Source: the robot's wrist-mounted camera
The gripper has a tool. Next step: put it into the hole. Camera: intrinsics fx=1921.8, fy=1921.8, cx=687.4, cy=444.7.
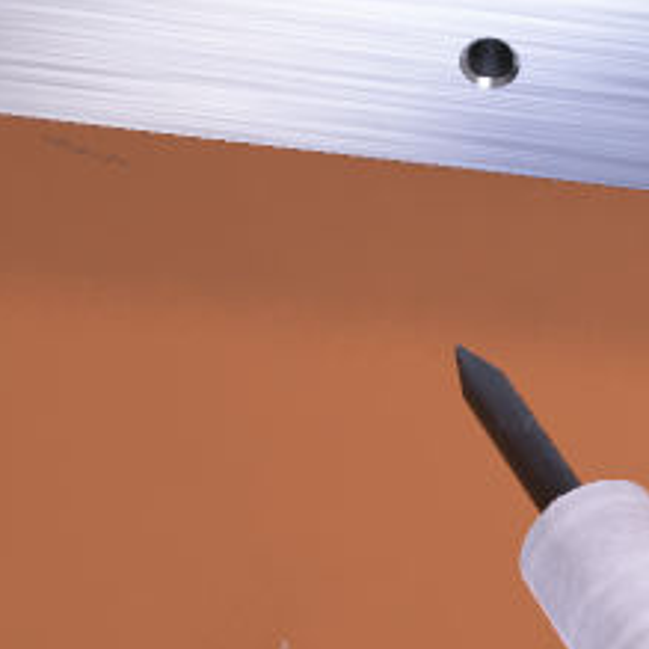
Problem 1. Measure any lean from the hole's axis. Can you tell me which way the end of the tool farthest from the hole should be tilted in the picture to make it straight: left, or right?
Left
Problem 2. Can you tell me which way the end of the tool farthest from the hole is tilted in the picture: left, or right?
Right
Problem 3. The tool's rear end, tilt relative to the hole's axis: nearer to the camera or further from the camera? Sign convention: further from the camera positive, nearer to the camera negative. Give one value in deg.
-10
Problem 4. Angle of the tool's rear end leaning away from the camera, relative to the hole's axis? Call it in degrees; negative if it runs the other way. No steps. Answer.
-10
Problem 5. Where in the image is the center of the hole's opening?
x=489, y=63
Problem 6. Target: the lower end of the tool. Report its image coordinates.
x=457, y=347
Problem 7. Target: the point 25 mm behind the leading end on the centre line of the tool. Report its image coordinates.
x=611, y=572
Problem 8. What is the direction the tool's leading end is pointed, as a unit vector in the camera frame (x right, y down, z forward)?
[-0.46, -0.58, 0.67]
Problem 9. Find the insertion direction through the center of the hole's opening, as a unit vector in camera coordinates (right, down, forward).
[-0.01, -0.73, 0.68]
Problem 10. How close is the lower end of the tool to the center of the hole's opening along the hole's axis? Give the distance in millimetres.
32.8 mm
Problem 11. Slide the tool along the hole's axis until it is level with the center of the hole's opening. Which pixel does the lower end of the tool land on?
x=484, y=67
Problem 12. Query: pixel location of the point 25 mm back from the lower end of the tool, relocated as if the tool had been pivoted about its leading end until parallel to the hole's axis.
x=429, y=632
